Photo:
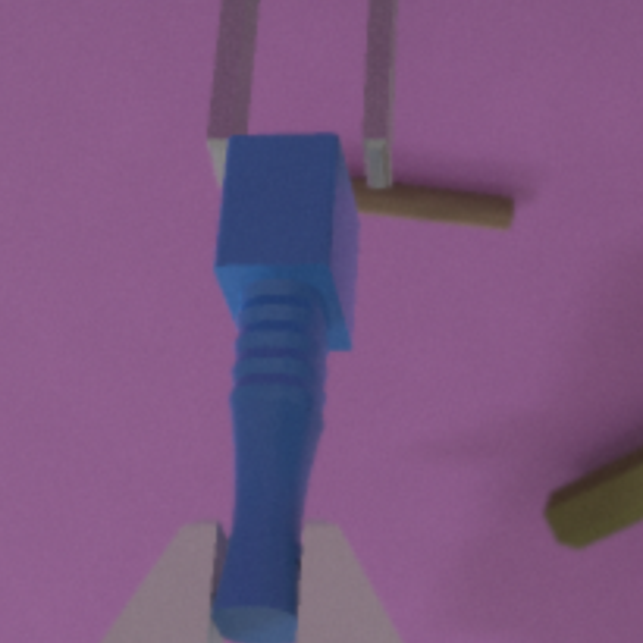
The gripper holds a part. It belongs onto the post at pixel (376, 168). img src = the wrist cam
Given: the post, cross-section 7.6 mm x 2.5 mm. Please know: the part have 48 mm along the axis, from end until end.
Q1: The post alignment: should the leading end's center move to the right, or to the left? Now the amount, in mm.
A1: 8 mm right
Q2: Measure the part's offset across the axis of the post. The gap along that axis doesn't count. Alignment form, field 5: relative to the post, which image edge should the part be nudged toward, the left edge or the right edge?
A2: Right edge
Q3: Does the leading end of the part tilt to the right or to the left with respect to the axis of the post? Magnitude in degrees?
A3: 1 degree right
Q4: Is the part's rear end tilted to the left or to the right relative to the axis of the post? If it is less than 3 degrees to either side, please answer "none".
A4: none
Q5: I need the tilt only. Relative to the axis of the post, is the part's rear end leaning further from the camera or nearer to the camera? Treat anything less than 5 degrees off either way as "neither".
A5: neither
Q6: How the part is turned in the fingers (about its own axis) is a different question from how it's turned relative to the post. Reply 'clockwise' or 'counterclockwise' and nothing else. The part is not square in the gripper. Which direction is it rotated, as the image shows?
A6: counterclockwise
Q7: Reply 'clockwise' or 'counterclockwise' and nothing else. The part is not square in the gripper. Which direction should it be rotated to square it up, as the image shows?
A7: clockwise
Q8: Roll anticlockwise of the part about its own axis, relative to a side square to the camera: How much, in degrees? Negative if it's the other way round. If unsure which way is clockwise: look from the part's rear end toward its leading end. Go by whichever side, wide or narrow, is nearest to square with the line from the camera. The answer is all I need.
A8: 13
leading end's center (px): (296, 181)
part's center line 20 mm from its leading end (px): (282, 351)
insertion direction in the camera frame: [0.00, -0.89, 0.45]
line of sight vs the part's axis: 54 degrees
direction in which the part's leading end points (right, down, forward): [0.01, -0.90, 0.43]
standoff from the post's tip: 2 mm
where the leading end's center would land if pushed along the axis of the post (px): (298, 164)
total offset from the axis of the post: 8 mm
